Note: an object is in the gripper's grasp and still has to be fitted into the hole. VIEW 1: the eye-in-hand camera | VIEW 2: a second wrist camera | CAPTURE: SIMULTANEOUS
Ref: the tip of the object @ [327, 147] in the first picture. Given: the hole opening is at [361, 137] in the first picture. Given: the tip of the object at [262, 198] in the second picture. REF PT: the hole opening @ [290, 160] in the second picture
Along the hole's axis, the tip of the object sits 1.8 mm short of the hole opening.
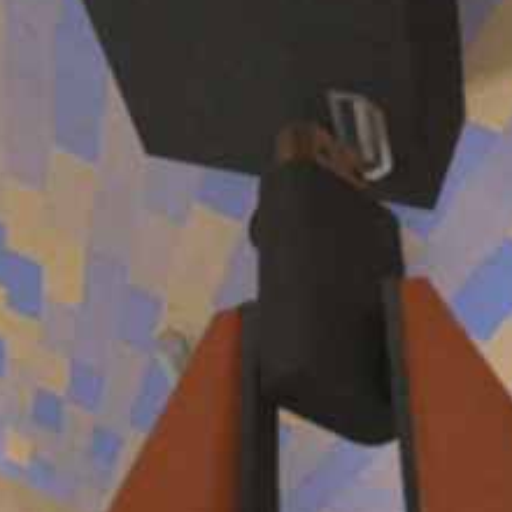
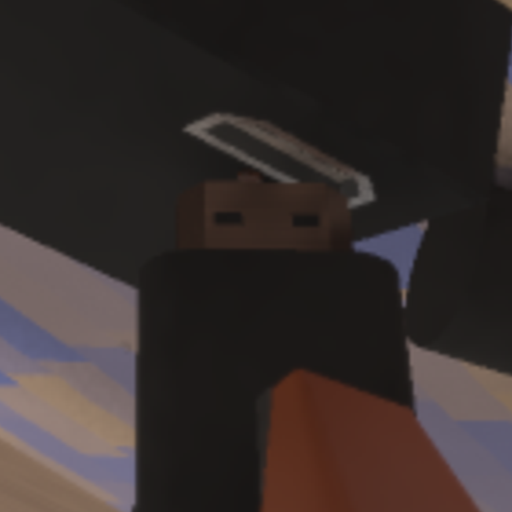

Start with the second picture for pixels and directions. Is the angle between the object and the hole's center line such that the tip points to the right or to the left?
Left
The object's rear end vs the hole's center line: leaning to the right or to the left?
Right
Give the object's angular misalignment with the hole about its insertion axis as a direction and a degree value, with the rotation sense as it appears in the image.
anticlockwise 35.5 deg
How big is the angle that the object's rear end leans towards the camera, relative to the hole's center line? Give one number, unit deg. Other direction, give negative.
18.9
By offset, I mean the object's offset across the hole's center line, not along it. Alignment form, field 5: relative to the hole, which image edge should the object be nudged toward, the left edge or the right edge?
Right edge
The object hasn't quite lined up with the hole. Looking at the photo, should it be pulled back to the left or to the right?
It should be pulled back to the right.
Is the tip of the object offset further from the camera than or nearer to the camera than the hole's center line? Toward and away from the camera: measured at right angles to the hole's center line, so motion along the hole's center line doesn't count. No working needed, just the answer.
Further
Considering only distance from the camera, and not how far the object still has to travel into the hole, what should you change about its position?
Move it closer to the camera
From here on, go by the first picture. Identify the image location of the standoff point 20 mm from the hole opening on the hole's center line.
[309, 261]
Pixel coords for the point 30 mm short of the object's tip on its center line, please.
[338, 348]
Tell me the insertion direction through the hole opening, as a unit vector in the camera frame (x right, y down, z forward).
[0.36, -0.69, 0.62]
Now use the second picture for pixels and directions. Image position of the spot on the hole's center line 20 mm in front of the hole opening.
[238, 396]
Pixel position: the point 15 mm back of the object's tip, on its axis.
[271, 345]
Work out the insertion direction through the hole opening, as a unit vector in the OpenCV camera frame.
[0.22, -0.86, 0.46]
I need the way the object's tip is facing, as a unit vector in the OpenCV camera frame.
[-0.01, -0.69, 0.72]
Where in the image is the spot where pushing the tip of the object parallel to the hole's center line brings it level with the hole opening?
[267, 179]
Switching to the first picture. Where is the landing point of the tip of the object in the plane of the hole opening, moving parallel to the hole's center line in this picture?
[331, 137]
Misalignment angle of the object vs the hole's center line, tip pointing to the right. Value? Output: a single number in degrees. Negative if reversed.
-20.2
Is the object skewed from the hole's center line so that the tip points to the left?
Yes
